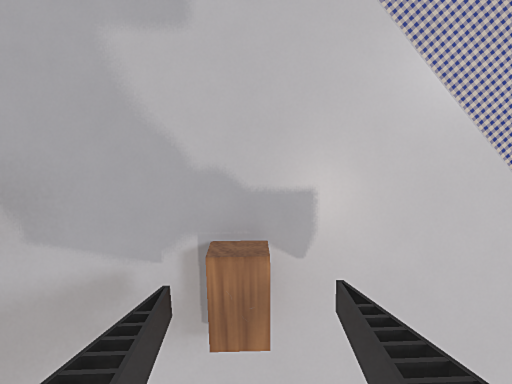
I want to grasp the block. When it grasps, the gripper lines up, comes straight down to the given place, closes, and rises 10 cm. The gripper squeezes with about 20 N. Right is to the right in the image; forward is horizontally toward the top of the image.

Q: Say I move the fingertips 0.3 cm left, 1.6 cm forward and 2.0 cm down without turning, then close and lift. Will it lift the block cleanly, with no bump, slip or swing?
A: No.

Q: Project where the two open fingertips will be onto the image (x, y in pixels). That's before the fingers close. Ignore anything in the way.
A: (173, 255) and (322, 251)

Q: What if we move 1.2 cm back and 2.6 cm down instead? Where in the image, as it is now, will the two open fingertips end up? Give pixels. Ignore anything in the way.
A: (182, 296) and (323, 292)

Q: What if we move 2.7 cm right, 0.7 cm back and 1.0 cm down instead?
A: (226, 302) and (379, 297)

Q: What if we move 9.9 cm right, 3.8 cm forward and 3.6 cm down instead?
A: (351, 208) and (489, 205)

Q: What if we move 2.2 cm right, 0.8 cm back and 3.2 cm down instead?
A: (221, 284) and (357, 280)

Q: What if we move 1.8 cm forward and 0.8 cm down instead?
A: (173, 259) and (333, 254)
